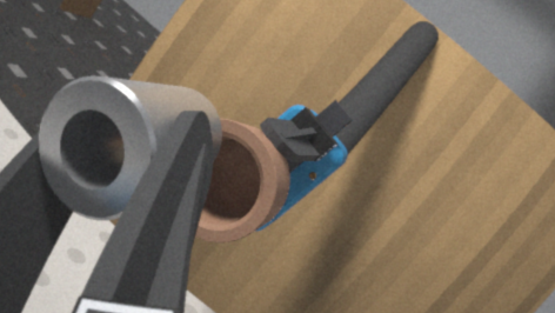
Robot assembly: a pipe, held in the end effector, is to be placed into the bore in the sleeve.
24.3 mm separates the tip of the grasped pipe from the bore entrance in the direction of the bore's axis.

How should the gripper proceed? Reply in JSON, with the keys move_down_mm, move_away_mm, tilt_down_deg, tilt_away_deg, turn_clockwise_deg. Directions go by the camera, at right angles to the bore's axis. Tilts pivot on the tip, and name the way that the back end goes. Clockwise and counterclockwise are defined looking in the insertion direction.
{"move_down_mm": 18.3, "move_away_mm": -6.5, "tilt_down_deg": -7, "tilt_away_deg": 5, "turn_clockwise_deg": 0}
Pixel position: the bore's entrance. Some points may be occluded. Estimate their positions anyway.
(215,180)
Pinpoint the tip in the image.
(178,133)
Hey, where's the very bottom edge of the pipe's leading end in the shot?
(179,179)
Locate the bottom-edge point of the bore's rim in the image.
(216,225)
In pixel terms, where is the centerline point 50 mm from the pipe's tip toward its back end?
(115,145)
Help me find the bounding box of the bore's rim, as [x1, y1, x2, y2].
[175, 135, 259, 225]
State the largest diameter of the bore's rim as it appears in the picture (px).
91 px
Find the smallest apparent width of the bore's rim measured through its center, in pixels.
83 px
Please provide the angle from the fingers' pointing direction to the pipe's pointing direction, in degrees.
29°
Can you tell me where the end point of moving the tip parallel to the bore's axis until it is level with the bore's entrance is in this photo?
(201,136)
